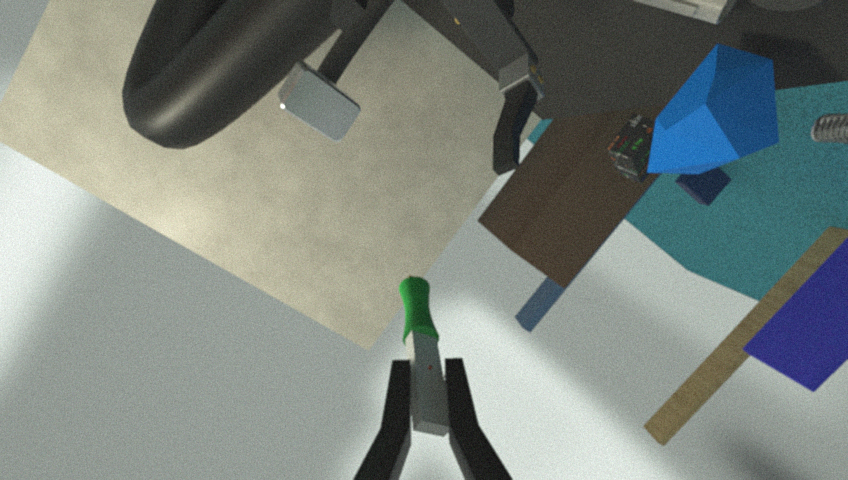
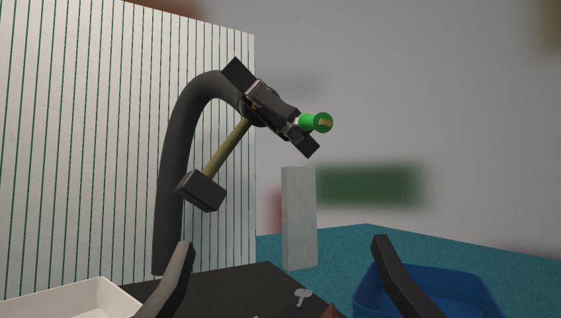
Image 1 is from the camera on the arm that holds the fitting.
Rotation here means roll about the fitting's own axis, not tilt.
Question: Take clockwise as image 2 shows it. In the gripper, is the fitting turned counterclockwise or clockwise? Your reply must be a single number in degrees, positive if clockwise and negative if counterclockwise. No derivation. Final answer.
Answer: -31
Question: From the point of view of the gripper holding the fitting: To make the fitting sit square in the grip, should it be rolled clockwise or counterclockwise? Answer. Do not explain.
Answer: counterclockwise
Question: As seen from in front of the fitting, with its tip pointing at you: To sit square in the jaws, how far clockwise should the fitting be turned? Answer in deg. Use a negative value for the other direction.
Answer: 31
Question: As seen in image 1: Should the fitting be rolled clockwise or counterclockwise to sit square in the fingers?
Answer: counterclockwise
